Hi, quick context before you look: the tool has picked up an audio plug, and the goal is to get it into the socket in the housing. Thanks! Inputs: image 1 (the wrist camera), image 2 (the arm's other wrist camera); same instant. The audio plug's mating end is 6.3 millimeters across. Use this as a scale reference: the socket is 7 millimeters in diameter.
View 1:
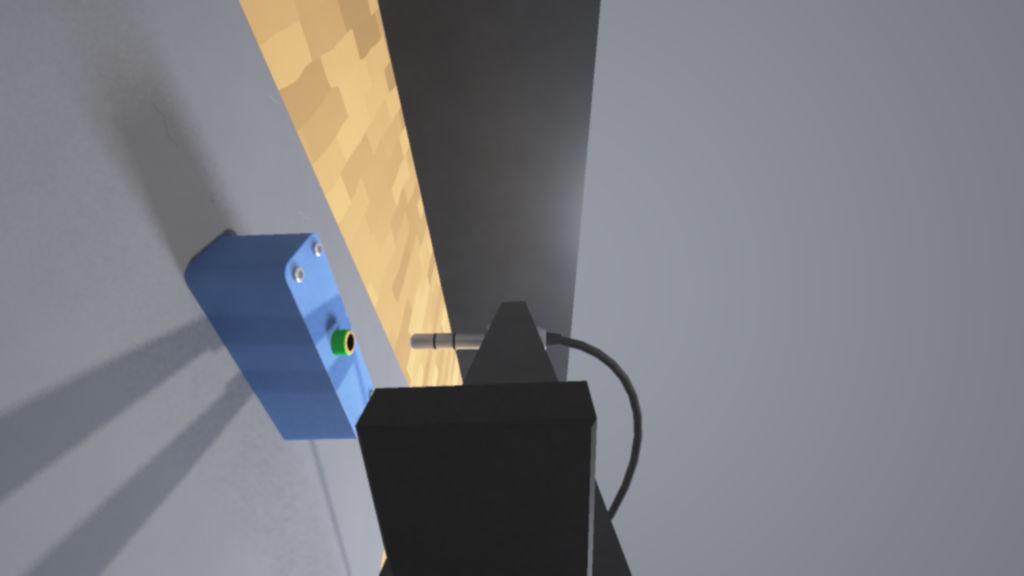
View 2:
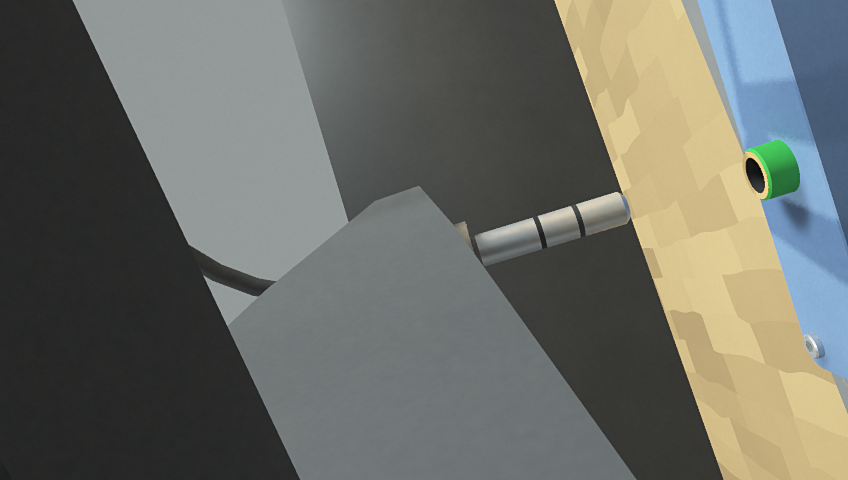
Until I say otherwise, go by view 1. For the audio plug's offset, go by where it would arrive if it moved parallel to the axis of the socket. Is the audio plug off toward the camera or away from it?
away
